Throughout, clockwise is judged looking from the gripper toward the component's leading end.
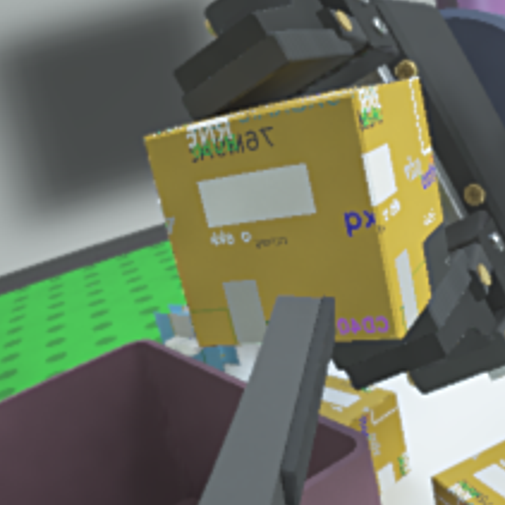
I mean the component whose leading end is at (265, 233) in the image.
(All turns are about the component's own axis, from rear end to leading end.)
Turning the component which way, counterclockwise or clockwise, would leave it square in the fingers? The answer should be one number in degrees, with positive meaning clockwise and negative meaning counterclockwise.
19
